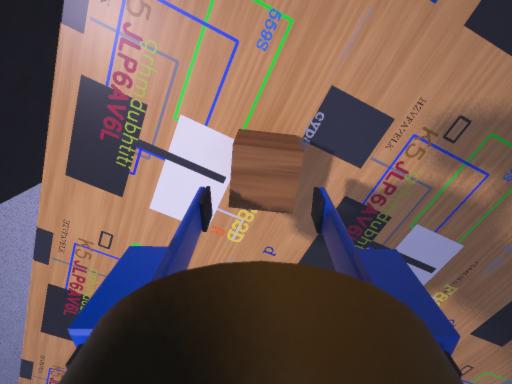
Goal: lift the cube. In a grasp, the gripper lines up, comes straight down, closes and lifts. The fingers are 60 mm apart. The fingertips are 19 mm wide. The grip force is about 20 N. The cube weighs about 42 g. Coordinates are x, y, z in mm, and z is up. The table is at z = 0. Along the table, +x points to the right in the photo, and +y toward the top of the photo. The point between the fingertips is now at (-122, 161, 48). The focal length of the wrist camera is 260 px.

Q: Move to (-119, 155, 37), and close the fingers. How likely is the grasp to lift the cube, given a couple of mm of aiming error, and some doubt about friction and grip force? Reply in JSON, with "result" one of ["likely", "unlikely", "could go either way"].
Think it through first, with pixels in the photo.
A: Open fingertips: (219, 201) and (312, 202)
Their height above the table: 37 mm
Way in: clear.
The fingers overlap it by 4 mm from their tips.
Width at the pads: 41 mm
Once gripped, the pads press on it head-on.
Weight: about 42 g
Center of mass: (264, 169), 15 mm horizontally from the middle of where it's gripped
The pads can hold that.
Answer: {"result": "likely"}

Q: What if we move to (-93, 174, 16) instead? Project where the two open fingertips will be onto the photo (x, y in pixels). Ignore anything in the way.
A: (259, 163) and (347, 163)

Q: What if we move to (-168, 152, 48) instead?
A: (138, 213) and (234, 214)
